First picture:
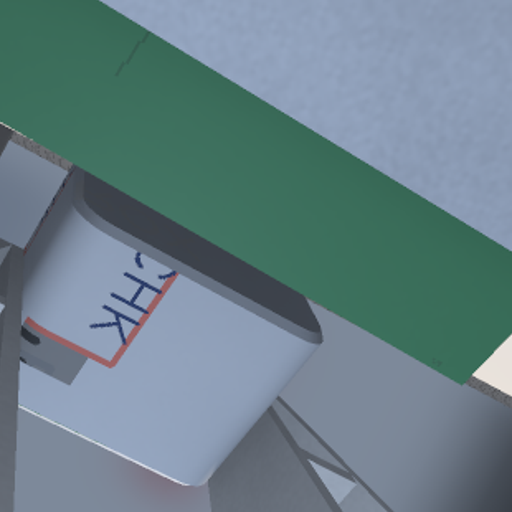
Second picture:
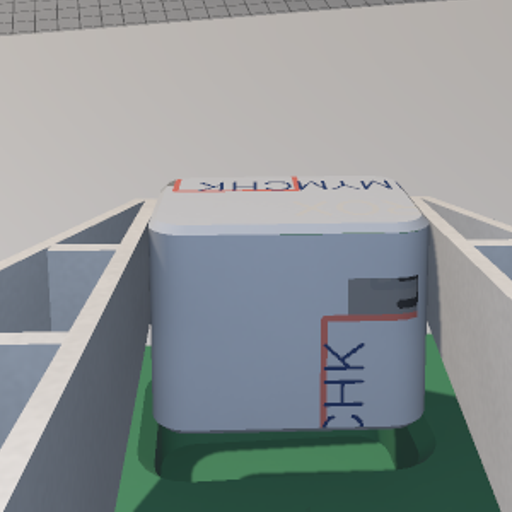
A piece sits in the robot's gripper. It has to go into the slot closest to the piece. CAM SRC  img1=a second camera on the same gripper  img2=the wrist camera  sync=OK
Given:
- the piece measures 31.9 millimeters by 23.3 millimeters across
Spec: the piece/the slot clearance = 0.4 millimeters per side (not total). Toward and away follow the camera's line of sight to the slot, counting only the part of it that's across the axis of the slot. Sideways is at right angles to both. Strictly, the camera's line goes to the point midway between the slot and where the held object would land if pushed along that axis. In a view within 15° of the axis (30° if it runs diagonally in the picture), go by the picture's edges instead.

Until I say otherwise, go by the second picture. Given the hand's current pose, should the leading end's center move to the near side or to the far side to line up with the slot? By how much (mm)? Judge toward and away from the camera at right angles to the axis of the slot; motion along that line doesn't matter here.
Far side, 3.5 mm

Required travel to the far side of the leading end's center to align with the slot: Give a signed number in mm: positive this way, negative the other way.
3.5

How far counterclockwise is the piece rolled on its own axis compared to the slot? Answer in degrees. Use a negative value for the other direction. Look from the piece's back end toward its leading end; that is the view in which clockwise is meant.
-3.0

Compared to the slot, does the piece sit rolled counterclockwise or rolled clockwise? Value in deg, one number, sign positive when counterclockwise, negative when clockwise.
-3.0
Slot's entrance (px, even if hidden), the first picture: (223, 188)
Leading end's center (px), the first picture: (198, 237)
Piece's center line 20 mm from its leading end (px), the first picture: (109, 365)
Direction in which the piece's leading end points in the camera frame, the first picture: [0.48, -0.77, -0.41]
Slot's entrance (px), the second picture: (282, 410)
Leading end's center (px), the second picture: (285, 384)
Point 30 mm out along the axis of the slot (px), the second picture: (282, 190)
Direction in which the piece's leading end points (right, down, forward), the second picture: [0.00, 0.99, 0.15]
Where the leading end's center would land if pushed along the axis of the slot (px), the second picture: (285, 425)
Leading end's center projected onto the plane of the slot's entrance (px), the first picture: (226, 197)

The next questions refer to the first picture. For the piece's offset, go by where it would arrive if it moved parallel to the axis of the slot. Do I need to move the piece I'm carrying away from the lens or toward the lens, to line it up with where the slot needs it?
I need to move it away from the lens.

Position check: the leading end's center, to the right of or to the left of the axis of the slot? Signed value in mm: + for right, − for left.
0.8
